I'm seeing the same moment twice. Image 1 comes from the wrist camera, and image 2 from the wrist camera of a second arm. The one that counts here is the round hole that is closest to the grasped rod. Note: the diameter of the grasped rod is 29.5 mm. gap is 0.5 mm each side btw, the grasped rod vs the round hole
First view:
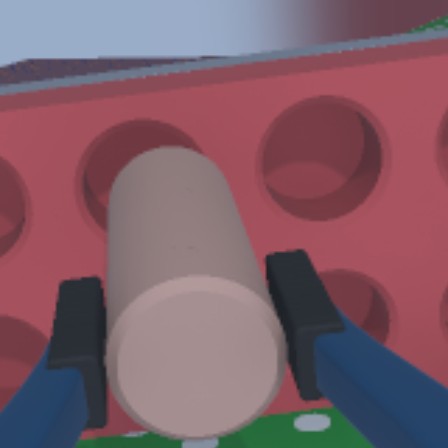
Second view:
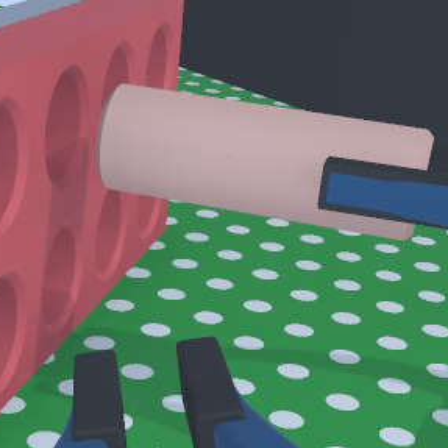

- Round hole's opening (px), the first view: (143, 188)
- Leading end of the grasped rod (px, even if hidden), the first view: (170, 205)
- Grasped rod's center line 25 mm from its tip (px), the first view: (175, 238)
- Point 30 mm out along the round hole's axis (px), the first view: (146, 223)
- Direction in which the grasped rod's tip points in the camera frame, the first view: [-0.06, -0.38, 0.92]
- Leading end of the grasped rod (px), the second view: (111, 135)
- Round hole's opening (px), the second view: (68, 128)
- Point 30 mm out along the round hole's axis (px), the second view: (170, 143)
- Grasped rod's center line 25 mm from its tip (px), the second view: (195, 149)
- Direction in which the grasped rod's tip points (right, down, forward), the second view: [-0.95, -0.21, 0.22]
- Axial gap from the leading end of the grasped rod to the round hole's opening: 11 mm
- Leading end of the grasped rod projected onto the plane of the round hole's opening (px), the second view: (75, 130)
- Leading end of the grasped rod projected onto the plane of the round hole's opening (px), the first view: (168, 193)

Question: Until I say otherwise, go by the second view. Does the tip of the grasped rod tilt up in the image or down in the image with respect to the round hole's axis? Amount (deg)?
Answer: 1° up

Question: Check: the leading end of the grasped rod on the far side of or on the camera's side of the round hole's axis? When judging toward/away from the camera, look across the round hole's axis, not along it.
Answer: Far side

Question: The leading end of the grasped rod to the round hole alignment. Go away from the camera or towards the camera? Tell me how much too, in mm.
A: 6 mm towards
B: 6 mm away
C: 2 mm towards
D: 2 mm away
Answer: A
